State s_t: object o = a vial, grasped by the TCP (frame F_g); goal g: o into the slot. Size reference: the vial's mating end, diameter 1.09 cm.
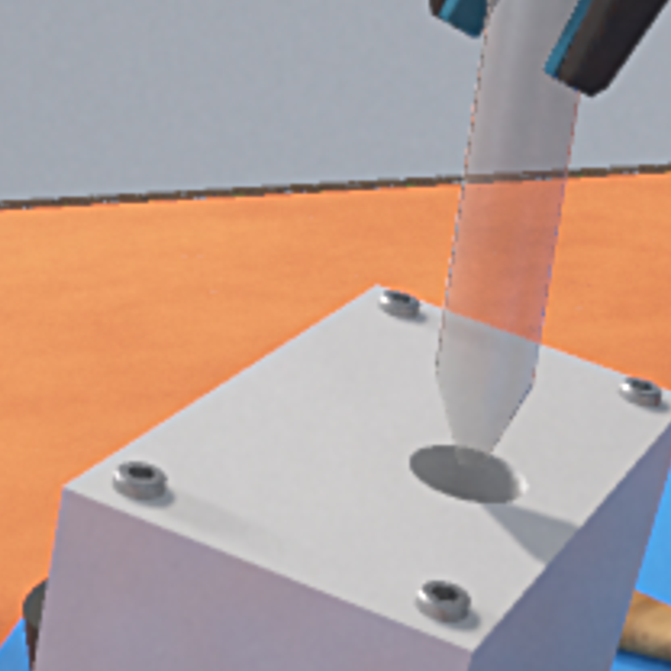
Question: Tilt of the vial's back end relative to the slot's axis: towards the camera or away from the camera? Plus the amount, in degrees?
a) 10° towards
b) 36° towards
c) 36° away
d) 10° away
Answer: d
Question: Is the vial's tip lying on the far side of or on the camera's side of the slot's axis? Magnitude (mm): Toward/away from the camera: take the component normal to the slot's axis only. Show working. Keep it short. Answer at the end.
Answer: Leading end at (470, 463), slot at (468, 473)
Gap along the axis ≈ 3.0 mm
Pushed straight in, it lands at (464, 487)
Its miss has a component of 14.1 px towards the camera
Scale that way ≈ 3.93 px/mm
Offset = 14.1 / 3.93 = 3.6 mm
=> Camera's side, 3.6 mm
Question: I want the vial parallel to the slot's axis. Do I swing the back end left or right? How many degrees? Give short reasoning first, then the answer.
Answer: Leading end at (470, 463)
30 mm back along its center line: (512, 192)
If it were straight, that would be at (534, 208)
The difference has a component of 25.7 px left
At about 9.57 px/mm, that's 25.7 / 9.57 = 2.7 mm
Its back end leans asin(2.7 / 30) = 5° that way, so its leading end points right
=> Right, 5°
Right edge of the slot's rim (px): (526, 488)
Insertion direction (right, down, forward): [-0.23, 0.88, 0.40]
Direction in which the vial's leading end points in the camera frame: [-0.15, 0.96, 0.23]
